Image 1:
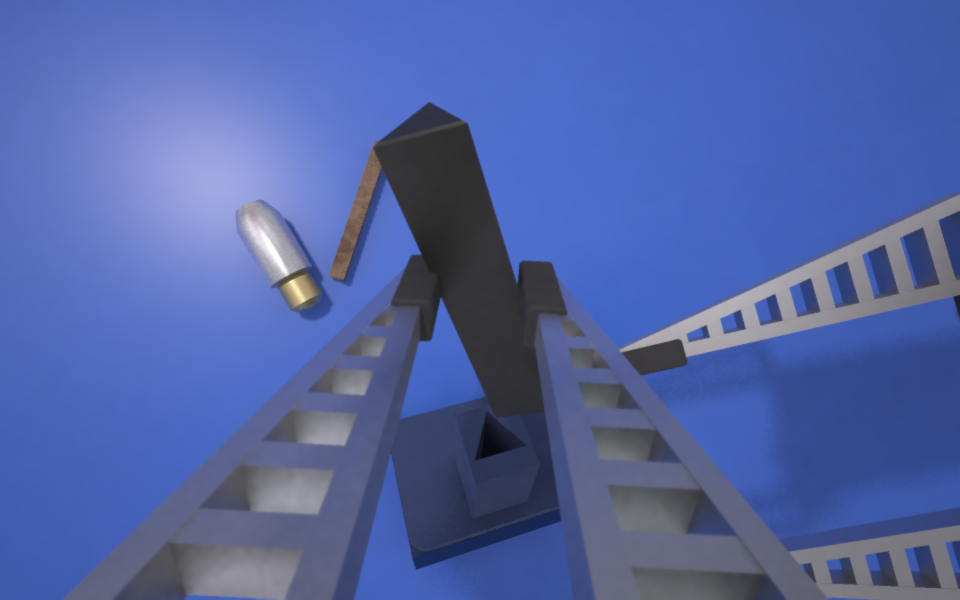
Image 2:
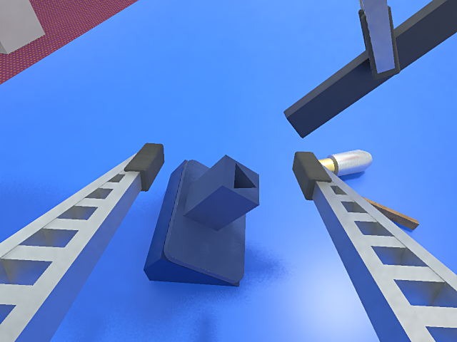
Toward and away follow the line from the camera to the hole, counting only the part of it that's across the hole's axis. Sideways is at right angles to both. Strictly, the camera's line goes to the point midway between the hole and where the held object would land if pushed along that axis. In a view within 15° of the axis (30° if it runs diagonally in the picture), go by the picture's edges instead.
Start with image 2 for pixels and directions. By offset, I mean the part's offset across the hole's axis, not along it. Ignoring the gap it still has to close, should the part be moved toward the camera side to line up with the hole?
No
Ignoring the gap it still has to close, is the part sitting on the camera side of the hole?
Yes
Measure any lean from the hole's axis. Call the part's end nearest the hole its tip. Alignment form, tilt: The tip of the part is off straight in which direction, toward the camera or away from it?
The tip is off straight by 20° toward the camera.
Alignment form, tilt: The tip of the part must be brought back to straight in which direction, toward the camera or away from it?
The tip must be brought back 20° away from the camera.
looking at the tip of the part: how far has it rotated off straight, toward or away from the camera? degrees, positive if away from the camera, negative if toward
-20°
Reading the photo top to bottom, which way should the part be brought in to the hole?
Toward the bottom
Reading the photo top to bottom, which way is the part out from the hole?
Toward the top
